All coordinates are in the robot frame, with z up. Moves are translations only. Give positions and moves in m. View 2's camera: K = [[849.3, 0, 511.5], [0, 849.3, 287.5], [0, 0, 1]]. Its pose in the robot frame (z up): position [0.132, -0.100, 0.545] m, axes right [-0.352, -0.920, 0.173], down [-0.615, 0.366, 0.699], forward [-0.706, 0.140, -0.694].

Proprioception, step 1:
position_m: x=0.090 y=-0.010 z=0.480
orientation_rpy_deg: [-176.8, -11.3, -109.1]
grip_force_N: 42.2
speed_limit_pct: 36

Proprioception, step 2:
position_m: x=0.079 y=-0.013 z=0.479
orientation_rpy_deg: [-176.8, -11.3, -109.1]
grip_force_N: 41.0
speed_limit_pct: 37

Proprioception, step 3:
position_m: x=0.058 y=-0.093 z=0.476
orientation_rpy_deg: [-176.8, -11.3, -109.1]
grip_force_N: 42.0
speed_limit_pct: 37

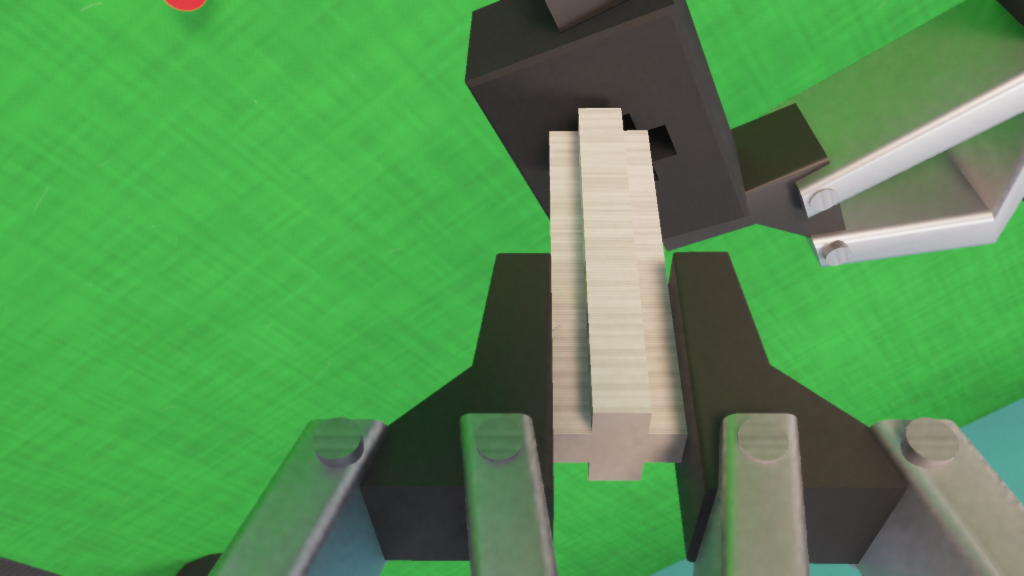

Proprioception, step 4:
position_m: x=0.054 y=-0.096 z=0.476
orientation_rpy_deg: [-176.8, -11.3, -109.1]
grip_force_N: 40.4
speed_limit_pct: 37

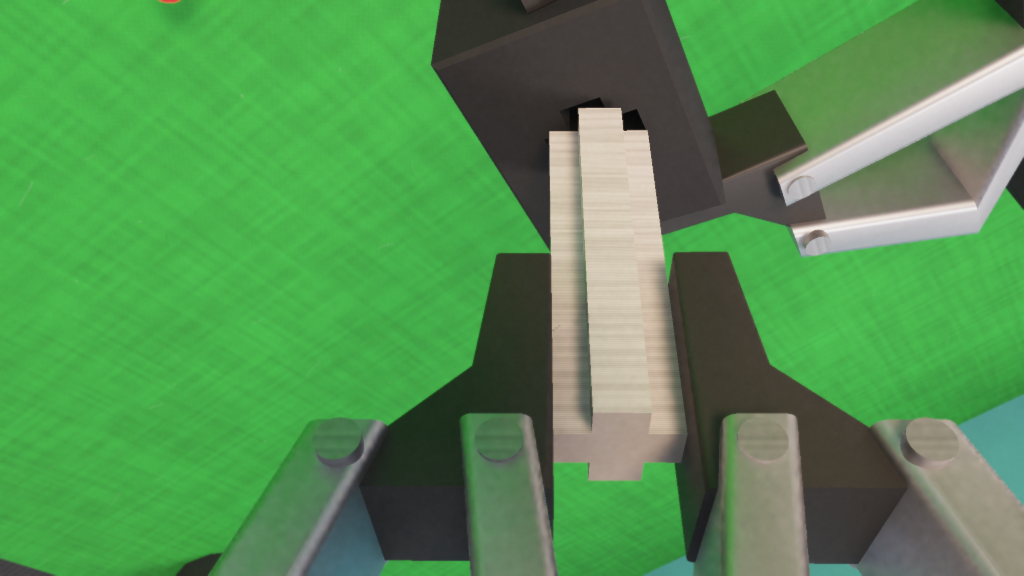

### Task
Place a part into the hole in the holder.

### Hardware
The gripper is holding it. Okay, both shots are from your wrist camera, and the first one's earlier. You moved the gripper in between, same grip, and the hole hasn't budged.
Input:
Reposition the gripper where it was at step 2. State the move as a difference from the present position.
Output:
x=0.025 y=0.083 z=0.003

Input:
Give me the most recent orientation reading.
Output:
[-176.8, -11.3, -109.1]

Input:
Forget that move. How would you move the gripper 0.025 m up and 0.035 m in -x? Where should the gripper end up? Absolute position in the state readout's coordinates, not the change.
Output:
x=0.019 y=-0.096 z=0.501

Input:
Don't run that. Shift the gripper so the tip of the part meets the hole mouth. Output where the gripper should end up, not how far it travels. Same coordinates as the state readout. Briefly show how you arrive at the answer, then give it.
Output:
Now at x=0.054 y=-0.096 z=0.476
Move by x=0.000 y=0.000 z=-0.002
x: 0.054 + 0.000 = 0.054
y: -0.096 + 0.000 = -0.096
z: 0.476 - 0.002 = 0.474
Answer: x=0.054 y=-0.096 z=0.474
